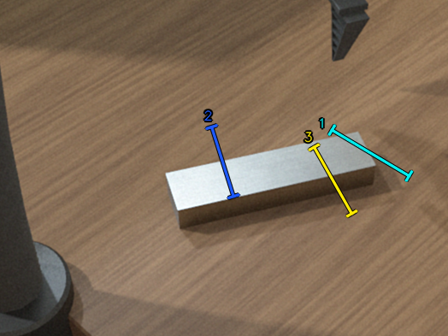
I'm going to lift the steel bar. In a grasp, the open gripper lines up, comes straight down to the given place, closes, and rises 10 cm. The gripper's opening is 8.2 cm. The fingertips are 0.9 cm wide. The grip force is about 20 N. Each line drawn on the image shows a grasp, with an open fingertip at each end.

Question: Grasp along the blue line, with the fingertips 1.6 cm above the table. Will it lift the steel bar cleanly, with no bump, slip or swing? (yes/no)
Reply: no
